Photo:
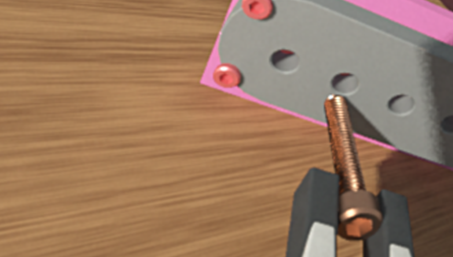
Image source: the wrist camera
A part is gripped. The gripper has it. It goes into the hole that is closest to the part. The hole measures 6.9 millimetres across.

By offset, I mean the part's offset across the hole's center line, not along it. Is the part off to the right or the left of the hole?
It's off to the left.

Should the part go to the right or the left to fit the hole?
It should go to the right.

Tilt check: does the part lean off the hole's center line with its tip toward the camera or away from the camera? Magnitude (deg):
3° away

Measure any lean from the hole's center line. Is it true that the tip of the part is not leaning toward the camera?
Yes

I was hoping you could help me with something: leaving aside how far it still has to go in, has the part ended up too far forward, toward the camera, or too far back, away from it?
back

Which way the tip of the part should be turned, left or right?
It should be turned to the right.

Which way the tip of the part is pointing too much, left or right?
It points too much to the left.

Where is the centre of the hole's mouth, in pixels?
(345, 84)

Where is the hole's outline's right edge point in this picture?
(358, 84)

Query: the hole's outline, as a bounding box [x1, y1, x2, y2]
[331, 73, 358, 94]

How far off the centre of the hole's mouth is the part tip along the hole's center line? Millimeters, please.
2 mm

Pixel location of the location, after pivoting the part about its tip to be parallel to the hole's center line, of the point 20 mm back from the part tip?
(331, 167)

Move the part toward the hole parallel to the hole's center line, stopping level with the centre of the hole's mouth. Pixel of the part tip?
(335, 98)

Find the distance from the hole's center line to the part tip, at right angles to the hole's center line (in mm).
5
